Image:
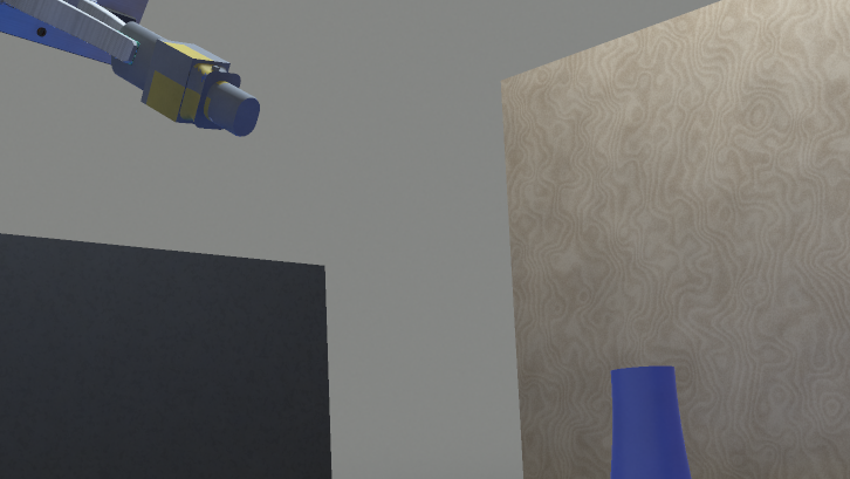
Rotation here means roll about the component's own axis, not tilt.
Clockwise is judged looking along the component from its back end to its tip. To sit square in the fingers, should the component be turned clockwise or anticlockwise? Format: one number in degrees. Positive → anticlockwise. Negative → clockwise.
8
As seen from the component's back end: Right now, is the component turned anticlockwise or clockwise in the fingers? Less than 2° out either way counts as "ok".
Clockwise
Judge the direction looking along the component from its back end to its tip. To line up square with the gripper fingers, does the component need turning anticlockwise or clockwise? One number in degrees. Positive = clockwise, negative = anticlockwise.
-8
